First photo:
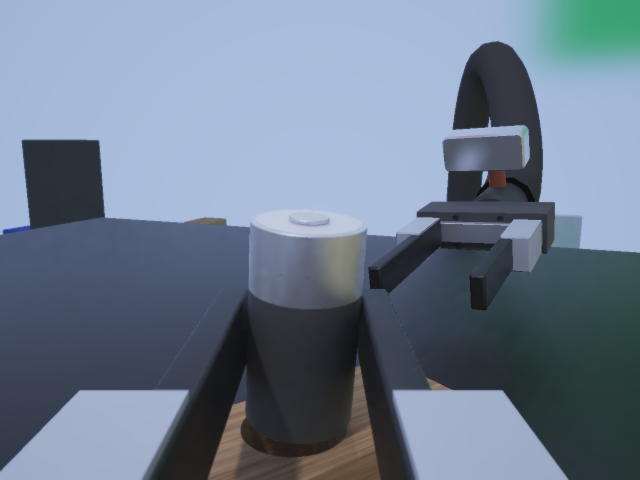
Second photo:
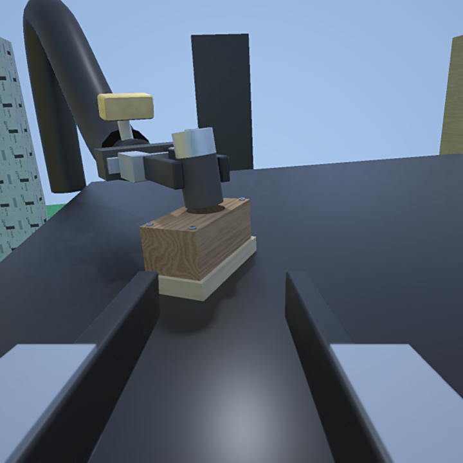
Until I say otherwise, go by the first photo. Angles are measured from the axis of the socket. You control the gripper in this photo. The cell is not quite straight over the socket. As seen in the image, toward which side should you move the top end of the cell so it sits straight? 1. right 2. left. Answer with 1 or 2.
2
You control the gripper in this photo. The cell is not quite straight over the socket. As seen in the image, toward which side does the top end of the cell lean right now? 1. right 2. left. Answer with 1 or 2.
1
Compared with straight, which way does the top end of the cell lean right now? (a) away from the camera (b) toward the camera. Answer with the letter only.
b
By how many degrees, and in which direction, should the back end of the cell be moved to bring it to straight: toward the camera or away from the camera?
5°, away from the camera
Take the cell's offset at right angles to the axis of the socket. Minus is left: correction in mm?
-1.3 mm
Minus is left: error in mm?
1.3 mm
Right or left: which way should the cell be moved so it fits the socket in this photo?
left
